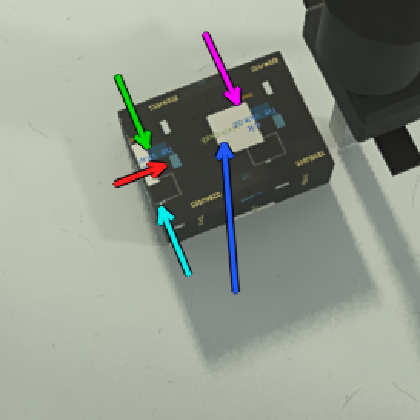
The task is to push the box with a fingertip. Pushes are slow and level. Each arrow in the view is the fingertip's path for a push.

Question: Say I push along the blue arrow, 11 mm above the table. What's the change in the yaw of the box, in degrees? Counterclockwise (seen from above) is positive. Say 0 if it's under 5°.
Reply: 0

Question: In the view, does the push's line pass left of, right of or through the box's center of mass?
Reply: Through it

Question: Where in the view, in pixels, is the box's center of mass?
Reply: (224, 147)

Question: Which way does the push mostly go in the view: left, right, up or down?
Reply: up

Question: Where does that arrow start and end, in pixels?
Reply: From (235, 291) to (223, 144)
